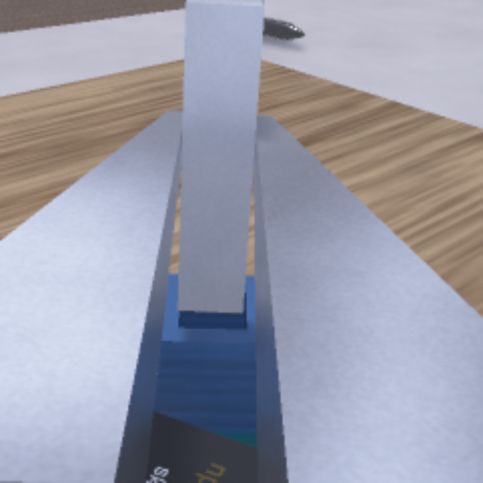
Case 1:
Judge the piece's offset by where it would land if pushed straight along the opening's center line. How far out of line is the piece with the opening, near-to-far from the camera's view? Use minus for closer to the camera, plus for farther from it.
-9.0 mm
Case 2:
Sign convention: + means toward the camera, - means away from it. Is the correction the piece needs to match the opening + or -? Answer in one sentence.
The correction is -.
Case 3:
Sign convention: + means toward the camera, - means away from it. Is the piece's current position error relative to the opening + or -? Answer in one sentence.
The error is +.
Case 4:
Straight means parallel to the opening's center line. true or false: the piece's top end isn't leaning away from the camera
true
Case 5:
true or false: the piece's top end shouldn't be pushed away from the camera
false
